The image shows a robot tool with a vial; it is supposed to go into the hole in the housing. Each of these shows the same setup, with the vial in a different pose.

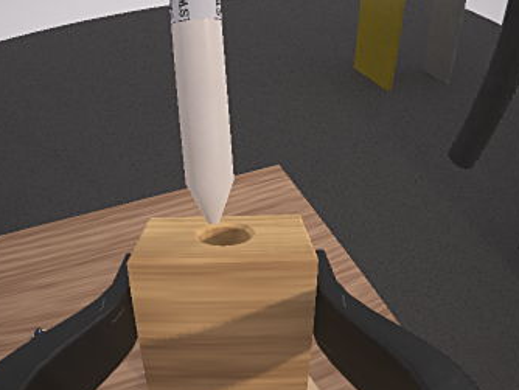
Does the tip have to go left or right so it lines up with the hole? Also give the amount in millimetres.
right, 2.8 mm

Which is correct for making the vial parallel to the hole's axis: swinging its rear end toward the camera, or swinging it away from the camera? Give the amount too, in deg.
toward, 2°
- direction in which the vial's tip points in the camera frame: [0.08, 0.97, 0.23]
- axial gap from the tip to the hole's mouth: 2.6 mm

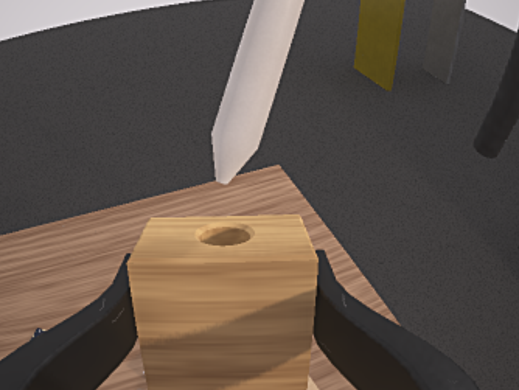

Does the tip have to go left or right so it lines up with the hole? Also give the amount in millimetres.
right, 0.3 mm

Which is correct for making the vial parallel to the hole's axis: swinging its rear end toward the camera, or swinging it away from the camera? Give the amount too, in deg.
toward, 7°
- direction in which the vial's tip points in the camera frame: [-0.30, 0.95, 0.12]
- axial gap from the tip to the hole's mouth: 13.5 mm

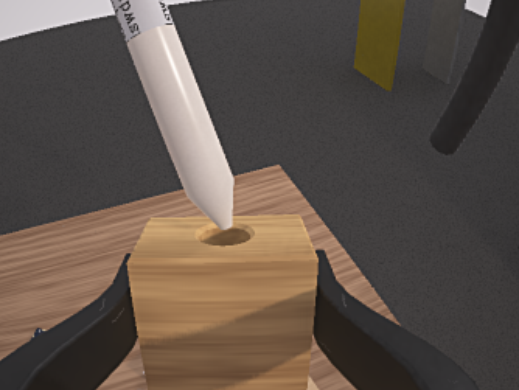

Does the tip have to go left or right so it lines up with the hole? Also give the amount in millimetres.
left, 0.5 mm

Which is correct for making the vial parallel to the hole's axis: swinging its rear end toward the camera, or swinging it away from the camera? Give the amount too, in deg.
toward, 5°
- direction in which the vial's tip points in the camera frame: [0.36, 0.92, 0.17]
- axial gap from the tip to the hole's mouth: 3.0 mm

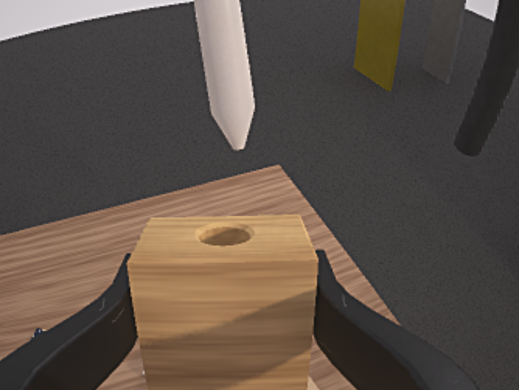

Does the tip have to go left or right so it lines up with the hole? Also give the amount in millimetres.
left, 4.5 mm

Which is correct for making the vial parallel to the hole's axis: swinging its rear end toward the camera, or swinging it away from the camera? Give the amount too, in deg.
away, 1°
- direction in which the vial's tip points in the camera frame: [0.15, 0.95, 0.27]
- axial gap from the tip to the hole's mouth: 19.3 mm

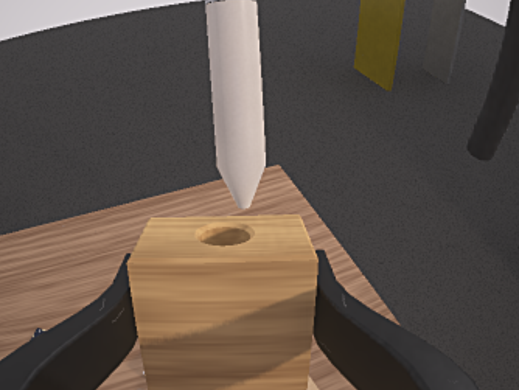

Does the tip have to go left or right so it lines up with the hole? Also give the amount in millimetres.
left, 5.2 mm

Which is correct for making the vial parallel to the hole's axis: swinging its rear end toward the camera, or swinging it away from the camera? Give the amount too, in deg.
toward, 1°
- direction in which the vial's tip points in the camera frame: [0.07, 0.97, 0.25]
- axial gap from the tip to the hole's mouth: 6.8 mm

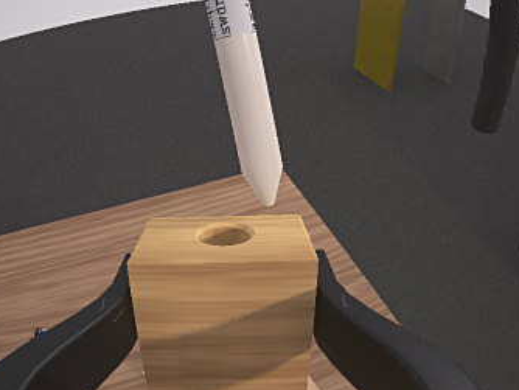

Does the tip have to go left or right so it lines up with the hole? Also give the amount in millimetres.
left, 12.8 mm

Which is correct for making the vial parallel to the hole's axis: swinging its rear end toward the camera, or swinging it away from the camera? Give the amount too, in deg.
toward, 2°
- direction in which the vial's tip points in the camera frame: [0.21, 0.95, 0.22]
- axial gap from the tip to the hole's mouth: 0.4 mm

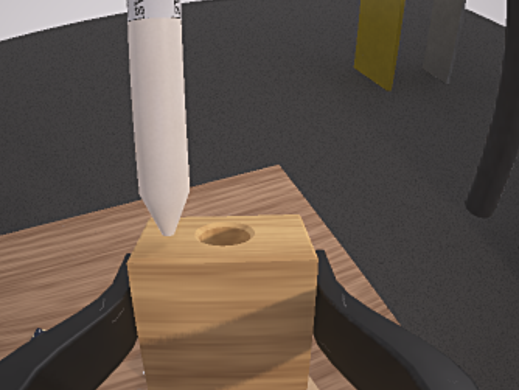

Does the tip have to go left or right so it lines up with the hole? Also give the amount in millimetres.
right, 14.5 mm

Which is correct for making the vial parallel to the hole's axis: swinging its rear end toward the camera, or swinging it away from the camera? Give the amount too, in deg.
toward, 2°
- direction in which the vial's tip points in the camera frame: [0.04, 0.97, 0.24]
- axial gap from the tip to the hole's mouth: 2.7 mm

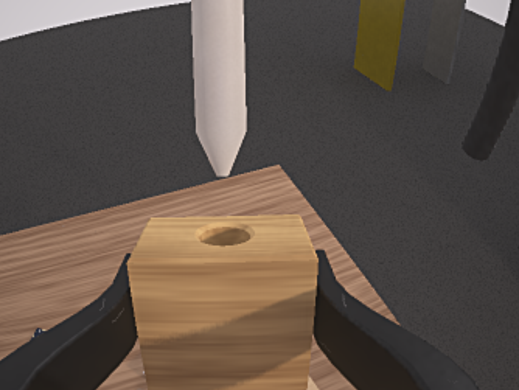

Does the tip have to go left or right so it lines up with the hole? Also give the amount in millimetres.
0.0 mm

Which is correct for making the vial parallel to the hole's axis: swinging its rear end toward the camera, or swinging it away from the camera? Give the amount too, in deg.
0°
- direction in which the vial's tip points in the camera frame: [0.03, 0.96, 0.26]
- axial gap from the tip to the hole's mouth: 15.9 mm
